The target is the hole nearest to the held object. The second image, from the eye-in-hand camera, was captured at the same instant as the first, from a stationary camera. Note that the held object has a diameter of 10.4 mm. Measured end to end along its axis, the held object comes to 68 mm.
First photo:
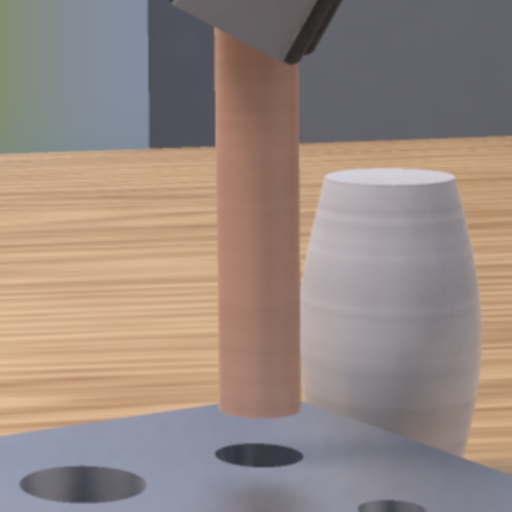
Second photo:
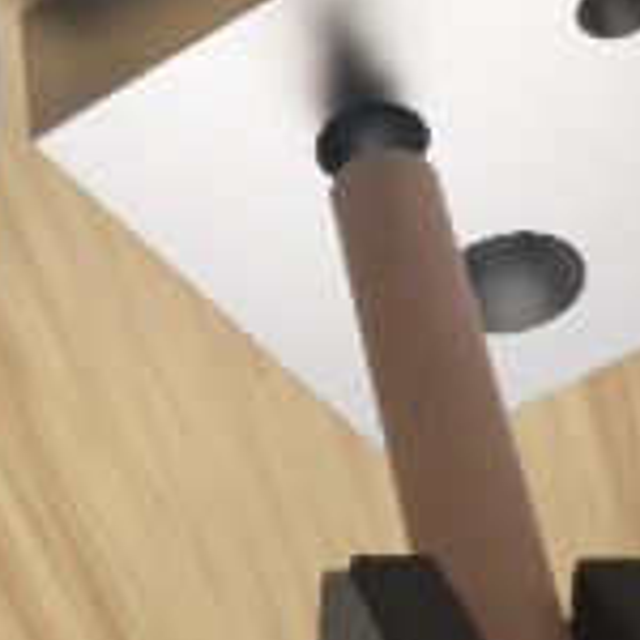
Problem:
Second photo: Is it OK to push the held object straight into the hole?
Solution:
Yes. It's lined up and straight, so guide it straight in.
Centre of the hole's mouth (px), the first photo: [258, 455]
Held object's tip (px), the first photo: [259, 408]
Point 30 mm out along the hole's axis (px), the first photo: [257, 226]
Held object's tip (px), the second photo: [384, 188]
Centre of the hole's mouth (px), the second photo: [372, 144]
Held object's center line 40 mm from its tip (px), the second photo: [475, 544]
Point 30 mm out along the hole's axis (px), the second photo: [436, 385]
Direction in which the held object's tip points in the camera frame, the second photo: [0.01, -0.65, 0.76]
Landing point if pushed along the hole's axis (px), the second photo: [372, 143]
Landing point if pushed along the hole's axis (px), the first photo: [260, 455]
